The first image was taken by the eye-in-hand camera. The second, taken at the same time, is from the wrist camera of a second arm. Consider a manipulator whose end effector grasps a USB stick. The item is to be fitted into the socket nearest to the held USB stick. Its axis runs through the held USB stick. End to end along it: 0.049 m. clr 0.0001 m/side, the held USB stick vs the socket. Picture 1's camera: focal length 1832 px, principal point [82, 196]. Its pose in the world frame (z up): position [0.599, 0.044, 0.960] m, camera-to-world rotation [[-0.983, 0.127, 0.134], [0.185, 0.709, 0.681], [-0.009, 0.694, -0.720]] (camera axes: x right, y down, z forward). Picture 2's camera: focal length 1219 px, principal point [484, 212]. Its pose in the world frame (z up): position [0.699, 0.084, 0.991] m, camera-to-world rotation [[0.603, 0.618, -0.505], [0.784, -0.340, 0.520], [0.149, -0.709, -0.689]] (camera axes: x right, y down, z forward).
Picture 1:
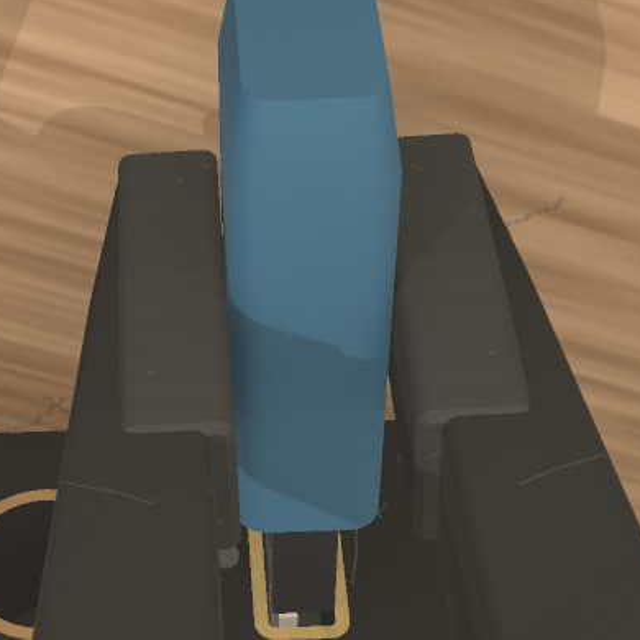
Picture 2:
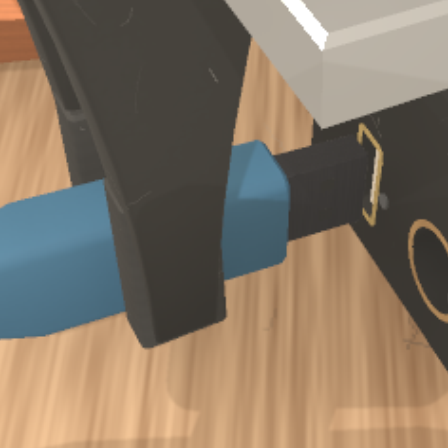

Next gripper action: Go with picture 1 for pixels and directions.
It's lined up and straight, so push it straight in.
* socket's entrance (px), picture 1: [295, 555]
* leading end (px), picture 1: [297, 544]
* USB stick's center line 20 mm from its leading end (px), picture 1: [300, 365]
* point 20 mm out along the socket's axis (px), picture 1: [301, 378]
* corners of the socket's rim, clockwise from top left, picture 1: [258, 488], [321, 486], [336, 626], [268, 627]
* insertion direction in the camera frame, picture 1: [0.06, 0.72, 0.69]
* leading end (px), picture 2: [358, 177]
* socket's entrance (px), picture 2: [367, 175]
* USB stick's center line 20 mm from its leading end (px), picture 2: [214, 218]
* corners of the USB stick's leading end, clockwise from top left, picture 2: [353, 133], [369, 154], [362, 220], [347, 199]
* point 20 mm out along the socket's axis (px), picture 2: [223, 214]
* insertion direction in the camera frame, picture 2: [0.85, -0.26, 0.45]
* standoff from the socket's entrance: 1.3 mm
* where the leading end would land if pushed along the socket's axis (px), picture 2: [366, 175]
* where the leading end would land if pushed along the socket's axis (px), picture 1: [296, 554]
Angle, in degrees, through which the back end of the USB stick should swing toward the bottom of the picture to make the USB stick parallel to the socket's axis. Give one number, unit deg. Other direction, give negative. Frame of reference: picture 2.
-0.3
